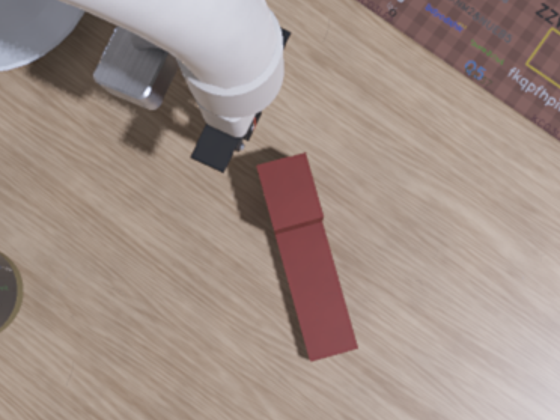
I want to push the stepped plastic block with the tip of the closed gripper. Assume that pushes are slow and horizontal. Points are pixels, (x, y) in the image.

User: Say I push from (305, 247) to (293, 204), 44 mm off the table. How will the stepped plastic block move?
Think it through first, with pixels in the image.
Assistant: In the image, it goes mostly up.
The center of mass is at (300, 234). Projected to the push's height, it's at (301, 230).
The push's line passes through the center of mass.
Pushing up, through the center of mass, slides it with almost no turn.
Answer: It slides along with almost no turn.
